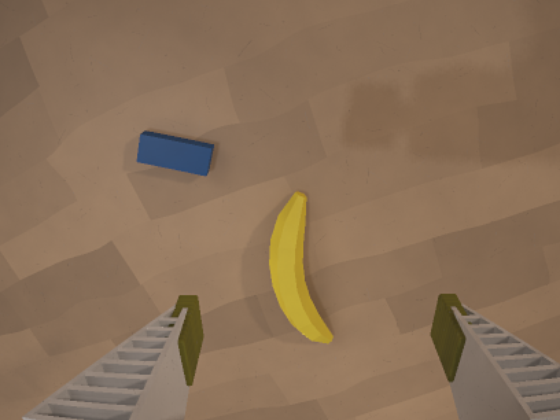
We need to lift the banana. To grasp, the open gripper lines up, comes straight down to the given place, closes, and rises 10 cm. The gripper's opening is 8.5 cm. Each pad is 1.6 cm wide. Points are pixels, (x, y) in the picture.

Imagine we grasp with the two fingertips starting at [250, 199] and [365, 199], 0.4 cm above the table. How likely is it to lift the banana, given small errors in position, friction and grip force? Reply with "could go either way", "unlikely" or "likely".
could go either way
